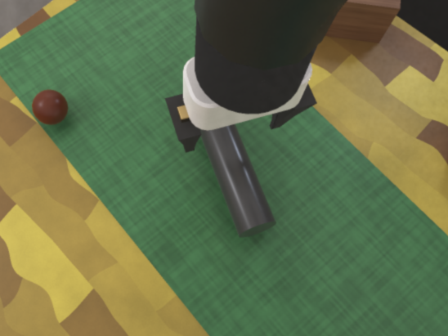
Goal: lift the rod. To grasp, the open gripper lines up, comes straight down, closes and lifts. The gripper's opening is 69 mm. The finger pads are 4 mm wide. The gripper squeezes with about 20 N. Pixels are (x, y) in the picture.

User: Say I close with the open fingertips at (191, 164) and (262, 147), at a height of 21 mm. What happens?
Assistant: It's held firmly, and lifts cleanly.
